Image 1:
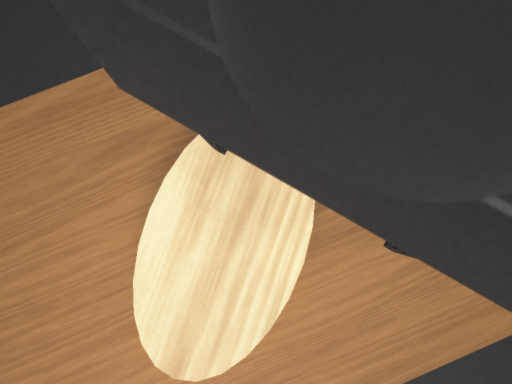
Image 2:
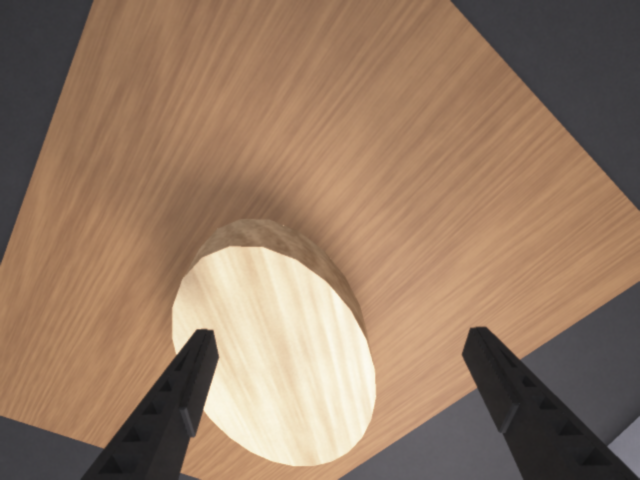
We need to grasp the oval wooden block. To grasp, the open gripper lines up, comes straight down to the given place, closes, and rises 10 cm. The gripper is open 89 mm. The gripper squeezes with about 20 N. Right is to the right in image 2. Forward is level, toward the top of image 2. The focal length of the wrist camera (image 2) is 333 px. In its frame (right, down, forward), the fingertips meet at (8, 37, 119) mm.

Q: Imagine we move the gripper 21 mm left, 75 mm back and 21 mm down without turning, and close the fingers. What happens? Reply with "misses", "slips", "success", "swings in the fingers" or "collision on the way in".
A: success

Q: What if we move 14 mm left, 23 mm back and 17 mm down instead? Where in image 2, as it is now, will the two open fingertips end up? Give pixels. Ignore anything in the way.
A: (202, 351) and (406, 349)

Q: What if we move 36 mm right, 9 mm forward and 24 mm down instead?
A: (318, 281) and (534, 279)

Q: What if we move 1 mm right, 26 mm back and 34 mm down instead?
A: (244, 327) and (427, 325)

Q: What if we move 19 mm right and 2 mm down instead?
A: (270, 338) and (513, 335)

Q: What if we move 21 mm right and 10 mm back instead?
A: (277, 361) and (513, 359)

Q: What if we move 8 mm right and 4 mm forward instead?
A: (238, 334) and (490, 332)
